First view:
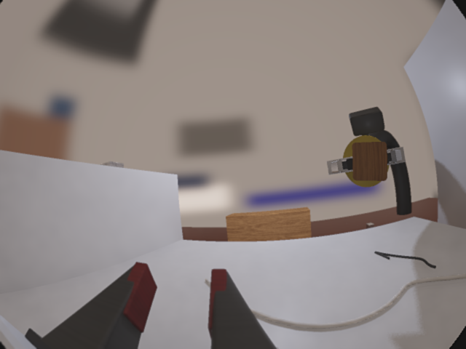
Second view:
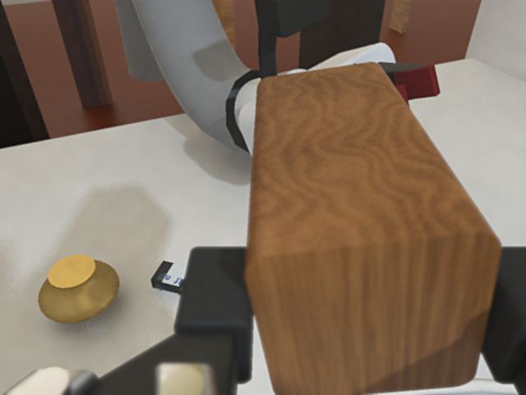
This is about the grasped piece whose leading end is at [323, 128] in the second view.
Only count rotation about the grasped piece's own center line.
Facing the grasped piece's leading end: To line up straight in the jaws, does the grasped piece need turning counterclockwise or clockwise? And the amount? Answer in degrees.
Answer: 9° counterclockwise
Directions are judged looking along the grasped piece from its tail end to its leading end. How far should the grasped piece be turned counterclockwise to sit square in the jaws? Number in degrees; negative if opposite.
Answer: -9
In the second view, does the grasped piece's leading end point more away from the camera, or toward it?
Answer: away
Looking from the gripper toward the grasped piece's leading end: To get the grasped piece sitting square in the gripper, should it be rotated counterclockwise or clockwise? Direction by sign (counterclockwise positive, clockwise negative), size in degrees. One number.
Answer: -9
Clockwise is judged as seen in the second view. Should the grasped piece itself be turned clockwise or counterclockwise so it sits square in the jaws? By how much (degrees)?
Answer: 9° clockwise
